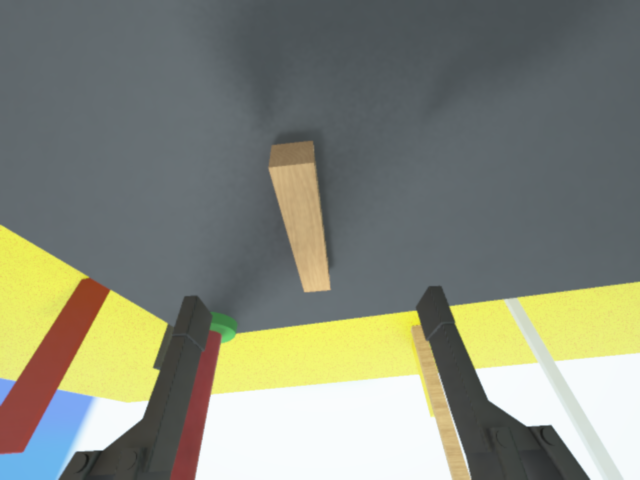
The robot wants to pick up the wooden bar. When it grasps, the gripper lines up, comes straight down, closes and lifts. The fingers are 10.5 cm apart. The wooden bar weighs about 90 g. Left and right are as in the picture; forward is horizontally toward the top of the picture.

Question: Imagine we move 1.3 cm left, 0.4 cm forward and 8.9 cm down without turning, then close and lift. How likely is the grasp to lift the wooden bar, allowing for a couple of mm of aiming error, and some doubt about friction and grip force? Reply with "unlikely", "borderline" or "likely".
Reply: unlikely

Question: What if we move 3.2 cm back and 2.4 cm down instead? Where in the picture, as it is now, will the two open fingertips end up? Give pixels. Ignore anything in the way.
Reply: [232, 293] and [395, 286]

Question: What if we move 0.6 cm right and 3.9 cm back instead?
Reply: [238, 334] and [412, 327]

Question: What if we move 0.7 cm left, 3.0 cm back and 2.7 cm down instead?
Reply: [221, 289] and [384, 282]

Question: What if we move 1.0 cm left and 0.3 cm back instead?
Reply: [187, 309] and [399, 300]

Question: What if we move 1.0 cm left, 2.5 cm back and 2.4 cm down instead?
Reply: [212, 289] and [381, 282]

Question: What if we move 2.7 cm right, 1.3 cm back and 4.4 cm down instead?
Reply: [272, 249] and [436, 243]

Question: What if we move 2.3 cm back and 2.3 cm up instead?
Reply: [210, 370] and [420, 359]

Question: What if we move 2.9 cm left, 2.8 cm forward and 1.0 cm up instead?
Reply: [94, 301] and [374, 290]
